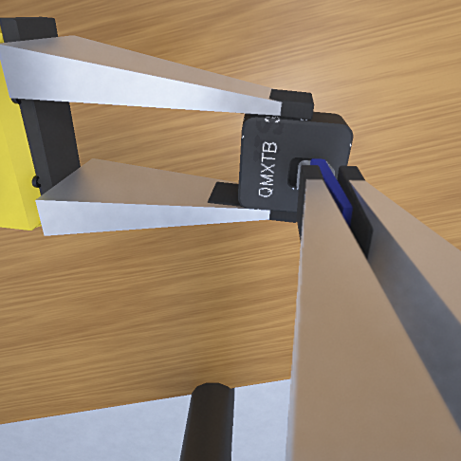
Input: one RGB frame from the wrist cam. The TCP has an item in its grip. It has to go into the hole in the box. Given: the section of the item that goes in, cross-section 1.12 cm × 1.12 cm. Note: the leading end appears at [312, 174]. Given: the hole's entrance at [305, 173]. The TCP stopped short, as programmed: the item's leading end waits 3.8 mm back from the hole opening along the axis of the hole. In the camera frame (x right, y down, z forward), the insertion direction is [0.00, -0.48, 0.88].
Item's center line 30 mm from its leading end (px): [336, 208]
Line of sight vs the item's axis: 24°
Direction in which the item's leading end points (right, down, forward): [-0.11, -0.40, 0.91]
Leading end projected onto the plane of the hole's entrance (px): [310, 170]
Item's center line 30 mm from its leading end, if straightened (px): [324, 216]
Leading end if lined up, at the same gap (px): [306, 177]
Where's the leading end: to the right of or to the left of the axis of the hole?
Right
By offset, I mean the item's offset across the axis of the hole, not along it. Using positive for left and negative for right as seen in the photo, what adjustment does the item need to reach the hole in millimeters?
+2.4 mm
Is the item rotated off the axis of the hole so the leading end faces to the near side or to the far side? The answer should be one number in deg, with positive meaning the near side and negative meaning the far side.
-3
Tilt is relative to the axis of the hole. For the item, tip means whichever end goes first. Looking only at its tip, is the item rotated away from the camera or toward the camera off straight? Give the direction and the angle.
Away from the camera, 3°
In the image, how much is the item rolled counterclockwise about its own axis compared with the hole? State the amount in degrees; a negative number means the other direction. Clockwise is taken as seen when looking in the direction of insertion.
1
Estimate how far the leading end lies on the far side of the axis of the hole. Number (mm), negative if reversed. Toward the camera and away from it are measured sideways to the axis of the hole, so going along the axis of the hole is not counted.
-0.5
